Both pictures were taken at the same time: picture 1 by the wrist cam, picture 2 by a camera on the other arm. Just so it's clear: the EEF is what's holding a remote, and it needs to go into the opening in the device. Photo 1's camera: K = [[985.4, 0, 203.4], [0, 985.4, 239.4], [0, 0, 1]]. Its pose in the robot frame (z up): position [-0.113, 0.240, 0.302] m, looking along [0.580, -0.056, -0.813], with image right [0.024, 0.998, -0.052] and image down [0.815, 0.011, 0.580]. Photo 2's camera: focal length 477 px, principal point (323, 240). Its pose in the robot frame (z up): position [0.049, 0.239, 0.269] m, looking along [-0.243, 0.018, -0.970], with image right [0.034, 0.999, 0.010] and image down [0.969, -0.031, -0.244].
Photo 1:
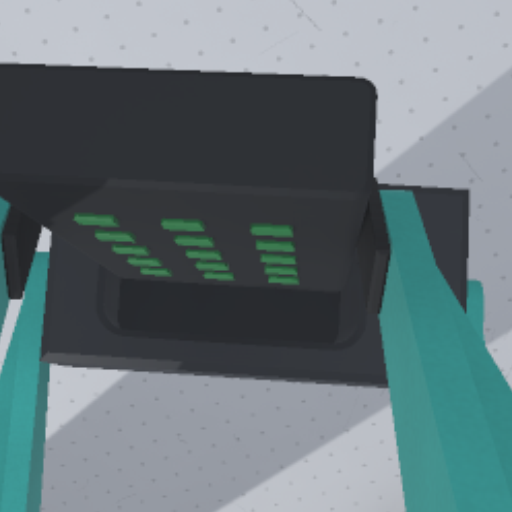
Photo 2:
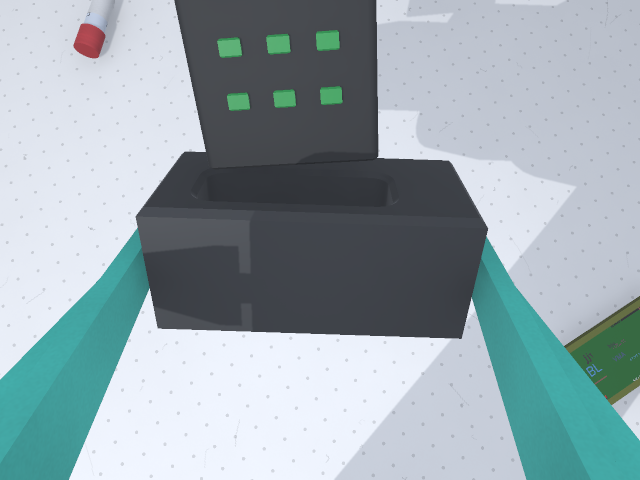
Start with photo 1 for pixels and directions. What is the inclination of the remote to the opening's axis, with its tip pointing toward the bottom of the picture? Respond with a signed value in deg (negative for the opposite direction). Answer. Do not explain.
1
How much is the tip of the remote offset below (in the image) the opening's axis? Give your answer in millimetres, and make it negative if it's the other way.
-6.2
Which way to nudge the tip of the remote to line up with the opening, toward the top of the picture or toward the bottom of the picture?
down
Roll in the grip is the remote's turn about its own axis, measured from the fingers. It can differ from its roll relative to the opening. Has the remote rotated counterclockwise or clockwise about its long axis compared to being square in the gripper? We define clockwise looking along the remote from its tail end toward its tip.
clockwise
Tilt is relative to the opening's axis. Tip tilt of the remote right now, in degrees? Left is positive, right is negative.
-6°
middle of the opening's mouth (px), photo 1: (232, 287)
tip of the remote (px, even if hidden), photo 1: (230, 251)
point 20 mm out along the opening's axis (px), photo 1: (234, 274)
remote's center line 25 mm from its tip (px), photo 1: (218, 227)
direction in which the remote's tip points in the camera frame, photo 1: [0.11, 0.17, 0.98]
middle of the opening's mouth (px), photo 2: (296, 185)
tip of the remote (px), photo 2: (294, 156)
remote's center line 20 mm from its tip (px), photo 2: (286, 78)
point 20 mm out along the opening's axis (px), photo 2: (296, 108)
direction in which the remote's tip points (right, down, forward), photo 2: [0.07, 0.85, 0.51]
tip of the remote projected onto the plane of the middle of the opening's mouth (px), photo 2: (294, 175)
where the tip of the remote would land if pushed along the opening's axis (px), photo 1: (229, 255)
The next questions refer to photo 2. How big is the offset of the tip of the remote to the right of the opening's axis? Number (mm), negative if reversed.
-0.4
